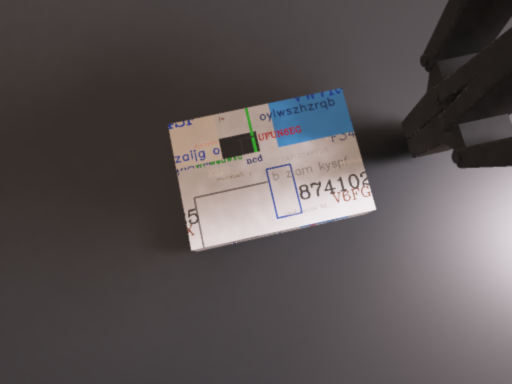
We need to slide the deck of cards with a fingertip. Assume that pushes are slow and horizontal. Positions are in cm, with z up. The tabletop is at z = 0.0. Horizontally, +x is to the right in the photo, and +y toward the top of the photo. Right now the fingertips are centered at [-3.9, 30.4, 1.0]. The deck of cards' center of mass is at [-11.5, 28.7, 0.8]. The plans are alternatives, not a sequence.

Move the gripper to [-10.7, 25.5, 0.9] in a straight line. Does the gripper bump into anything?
Yes.

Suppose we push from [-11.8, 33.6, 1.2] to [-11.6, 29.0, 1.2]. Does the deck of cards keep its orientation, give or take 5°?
Yes

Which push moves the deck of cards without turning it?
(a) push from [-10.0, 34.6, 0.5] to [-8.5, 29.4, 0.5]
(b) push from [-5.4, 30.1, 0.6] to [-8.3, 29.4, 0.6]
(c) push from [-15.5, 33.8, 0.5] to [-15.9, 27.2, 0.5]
(b)

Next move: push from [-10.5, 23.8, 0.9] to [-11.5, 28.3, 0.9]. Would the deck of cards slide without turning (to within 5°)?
Yes

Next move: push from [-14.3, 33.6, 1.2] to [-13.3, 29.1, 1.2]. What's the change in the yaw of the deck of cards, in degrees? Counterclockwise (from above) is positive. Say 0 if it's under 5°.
16

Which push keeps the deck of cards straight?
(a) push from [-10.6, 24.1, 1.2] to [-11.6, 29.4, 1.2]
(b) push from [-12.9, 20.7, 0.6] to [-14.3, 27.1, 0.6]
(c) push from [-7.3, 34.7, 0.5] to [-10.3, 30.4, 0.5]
(a)

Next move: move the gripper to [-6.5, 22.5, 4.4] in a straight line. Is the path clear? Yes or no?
Yes
